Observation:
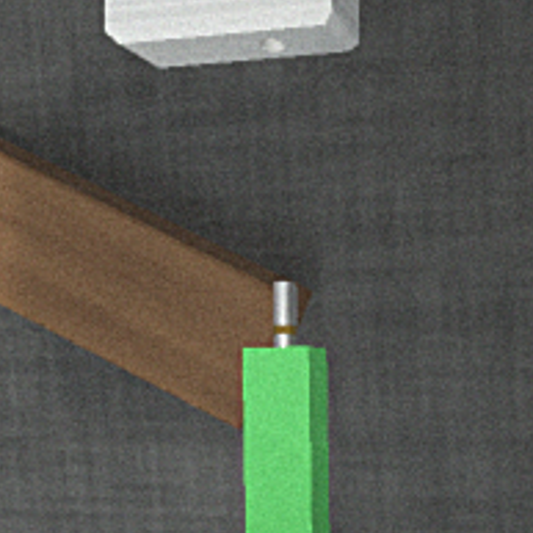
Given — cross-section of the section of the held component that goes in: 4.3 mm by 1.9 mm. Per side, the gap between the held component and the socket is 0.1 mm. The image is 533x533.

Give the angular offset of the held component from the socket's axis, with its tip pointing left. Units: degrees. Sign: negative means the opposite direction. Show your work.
Tip at (284, 283)
20 mm back along its center line: (287, 471)
If it were straight, that would be at (290, 470)
The difference has a component of 2.5 px left
At about 9.41 px/mm, that's 2.5 / 9.41 = 0.3 mm
Its tail end leans asin(0.3 / 20) = 1° that way, so its tip points right
=> -1
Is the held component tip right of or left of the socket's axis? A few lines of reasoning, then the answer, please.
Tip at (284, 283), socket at (271, 45)
Gap along the axis ≈ 24.1 mm
Pushed straight in, it lands at (277, 54)
Its miss has a component of 6.0 px right
Scale that way ≈ 9.63 px/mm
Offset = 6.0 / 9.63 = 0.6 mm
=> right
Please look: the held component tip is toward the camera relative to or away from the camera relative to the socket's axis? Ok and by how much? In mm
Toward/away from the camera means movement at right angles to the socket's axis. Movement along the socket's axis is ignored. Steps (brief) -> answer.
Tip at (284, 283), socket at (271, 45)
Gap along the axis ≈ 24.1 mm
Pushed straight in, it lands at (277, 54)
Its miss has a component of 9.5 px away from the camera
Scale that way ≈ 2.43 px/mm
Offset = 9.5 / 2.43 = 3.9 mm
=> 3.9 mm away
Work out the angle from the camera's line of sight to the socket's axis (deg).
76
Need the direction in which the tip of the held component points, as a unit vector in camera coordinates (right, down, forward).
[-0.02, -1.00, 0.01]
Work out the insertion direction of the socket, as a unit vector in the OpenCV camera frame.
[-0.03, -1.00, -0.03]
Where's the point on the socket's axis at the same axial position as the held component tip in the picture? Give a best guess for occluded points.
(278, 281)
